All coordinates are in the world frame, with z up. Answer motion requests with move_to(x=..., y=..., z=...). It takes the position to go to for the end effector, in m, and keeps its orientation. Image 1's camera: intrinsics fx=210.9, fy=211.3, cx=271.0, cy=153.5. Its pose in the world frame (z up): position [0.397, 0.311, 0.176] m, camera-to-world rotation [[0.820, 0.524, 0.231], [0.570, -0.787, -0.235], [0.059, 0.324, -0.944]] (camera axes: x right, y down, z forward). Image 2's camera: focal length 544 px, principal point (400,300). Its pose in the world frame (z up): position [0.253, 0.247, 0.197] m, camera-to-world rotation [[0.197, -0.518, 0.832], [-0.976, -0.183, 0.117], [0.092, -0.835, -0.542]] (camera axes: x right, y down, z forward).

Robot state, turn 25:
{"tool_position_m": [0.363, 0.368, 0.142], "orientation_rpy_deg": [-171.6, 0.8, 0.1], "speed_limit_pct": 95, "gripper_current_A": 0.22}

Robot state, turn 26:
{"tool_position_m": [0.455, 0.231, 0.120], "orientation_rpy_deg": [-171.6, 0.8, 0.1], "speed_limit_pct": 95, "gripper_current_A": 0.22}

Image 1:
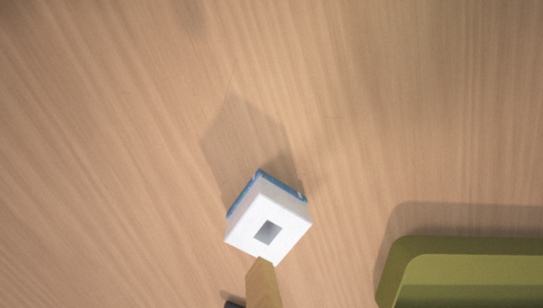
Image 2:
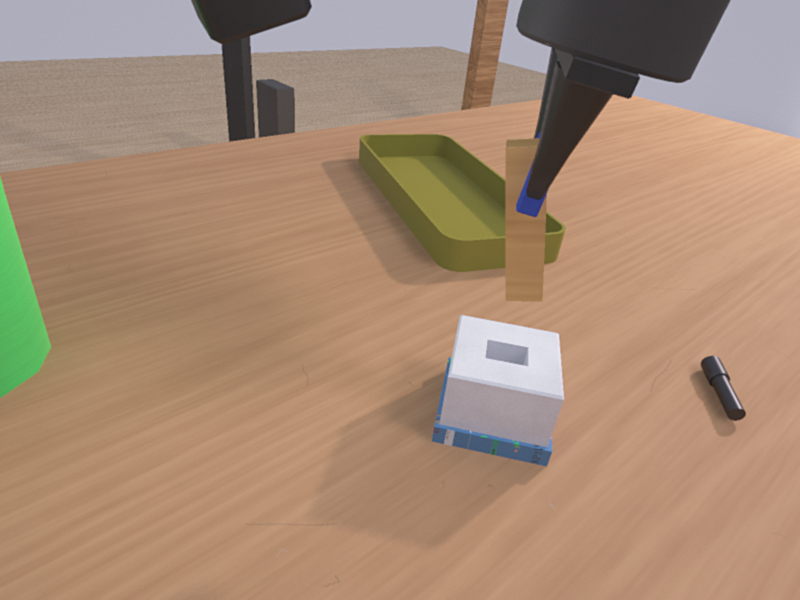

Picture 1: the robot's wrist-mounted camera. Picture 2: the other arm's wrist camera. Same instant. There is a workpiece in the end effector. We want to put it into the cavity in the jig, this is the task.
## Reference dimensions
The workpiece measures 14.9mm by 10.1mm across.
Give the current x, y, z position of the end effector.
[0.455, 0.231, 0.120]
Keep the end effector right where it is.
move_to(x=0.455, y=0.231, z=0.120)
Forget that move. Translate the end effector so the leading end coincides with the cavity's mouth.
move_to(x=0.464, y=0.231, z=0.082)
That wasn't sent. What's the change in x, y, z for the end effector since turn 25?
[0.092, -0.137, -0.022]
